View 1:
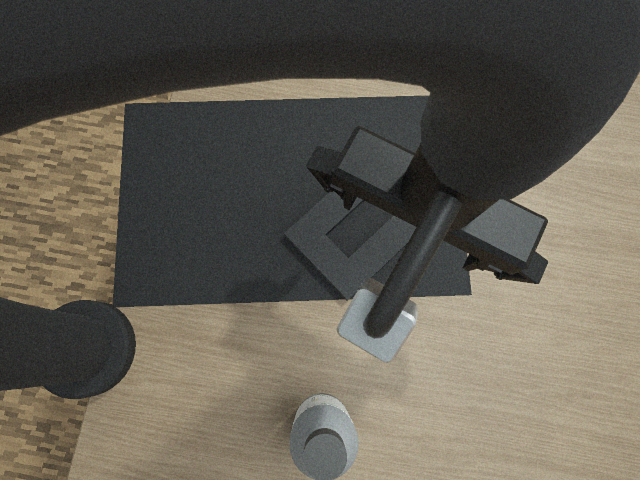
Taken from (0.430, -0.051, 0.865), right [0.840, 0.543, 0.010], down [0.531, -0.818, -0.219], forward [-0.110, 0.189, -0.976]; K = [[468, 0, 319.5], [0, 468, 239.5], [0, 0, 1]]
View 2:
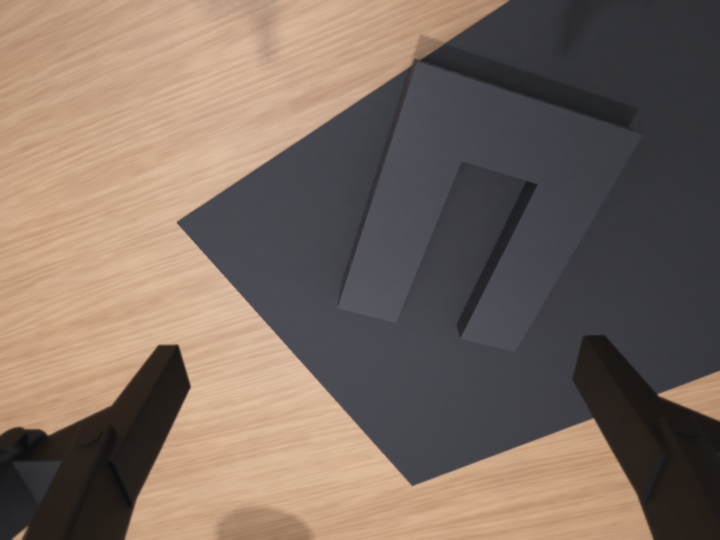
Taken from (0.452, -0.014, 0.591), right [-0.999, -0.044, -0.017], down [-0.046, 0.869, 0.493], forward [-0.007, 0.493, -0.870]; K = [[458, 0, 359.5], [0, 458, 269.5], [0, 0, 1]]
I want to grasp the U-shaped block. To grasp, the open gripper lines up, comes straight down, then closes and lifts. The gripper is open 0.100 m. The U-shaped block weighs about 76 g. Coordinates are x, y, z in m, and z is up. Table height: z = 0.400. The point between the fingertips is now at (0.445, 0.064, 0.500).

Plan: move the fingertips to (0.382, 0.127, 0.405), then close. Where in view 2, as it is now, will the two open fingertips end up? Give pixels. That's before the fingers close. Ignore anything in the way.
(393, 338) and (593, 334)

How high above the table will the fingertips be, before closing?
0.005 m

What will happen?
It's held firmly, and lifts cleanly.

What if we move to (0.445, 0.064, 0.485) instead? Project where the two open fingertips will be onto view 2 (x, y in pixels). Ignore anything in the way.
(203, 330) and (555, 322)

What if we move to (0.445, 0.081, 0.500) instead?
(194, 413) and (559, 407)

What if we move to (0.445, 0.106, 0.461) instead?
(237, 380) and (504, 375)
